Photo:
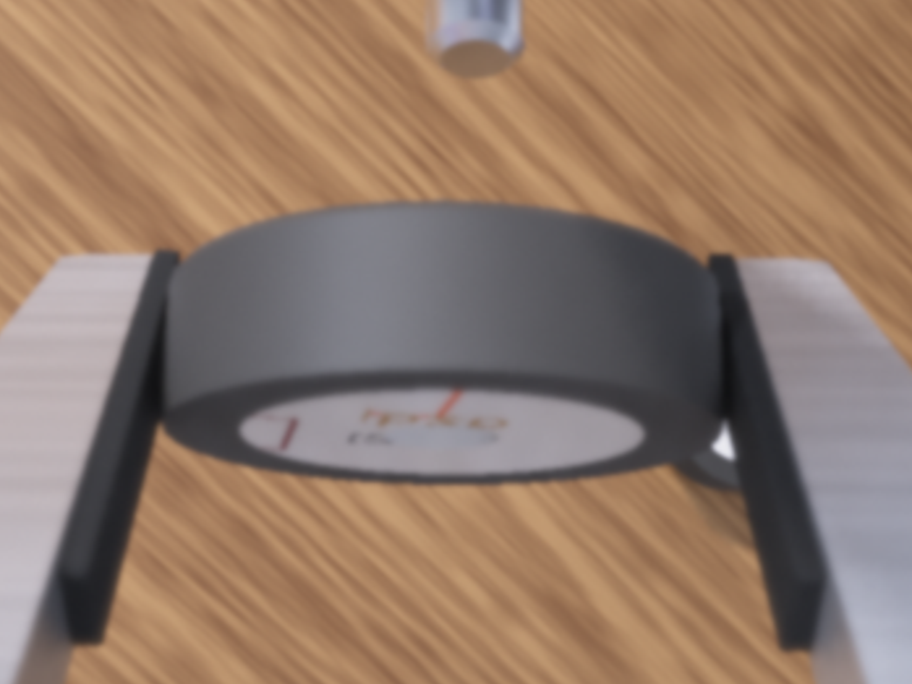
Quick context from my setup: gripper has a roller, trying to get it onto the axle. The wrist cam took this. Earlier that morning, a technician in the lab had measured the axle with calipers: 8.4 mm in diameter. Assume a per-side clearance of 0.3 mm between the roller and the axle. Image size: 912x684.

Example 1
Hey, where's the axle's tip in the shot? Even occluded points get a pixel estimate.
(475, 59)
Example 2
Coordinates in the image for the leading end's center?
(443, 291)
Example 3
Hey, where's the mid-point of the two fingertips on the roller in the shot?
(443, 284)
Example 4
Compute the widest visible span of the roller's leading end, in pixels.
545
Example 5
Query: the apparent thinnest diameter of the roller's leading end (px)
163
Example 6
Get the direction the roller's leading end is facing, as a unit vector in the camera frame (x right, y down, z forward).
[0.01, -0.96, 0.28]
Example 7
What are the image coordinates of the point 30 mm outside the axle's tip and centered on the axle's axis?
(476, 390)
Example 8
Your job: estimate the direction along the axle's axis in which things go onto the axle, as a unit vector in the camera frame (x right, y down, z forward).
[0.01, -0.92, 0.40]
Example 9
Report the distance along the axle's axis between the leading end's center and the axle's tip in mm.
21.5 mm
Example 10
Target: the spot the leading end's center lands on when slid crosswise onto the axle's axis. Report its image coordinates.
(475, 290)
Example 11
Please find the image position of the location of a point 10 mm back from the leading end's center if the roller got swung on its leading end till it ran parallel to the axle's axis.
(442, 409)
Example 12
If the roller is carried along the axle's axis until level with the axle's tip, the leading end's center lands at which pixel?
(445, 61)
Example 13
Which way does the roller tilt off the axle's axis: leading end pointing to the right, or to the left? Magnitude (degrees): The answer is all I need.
0 degrees
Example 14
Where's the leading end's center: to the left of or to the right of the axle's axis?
left
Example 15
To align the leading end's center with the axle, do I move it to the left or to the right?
right
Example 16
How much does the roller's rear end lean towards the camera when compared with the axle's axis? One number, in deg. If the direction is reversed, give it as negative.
-7
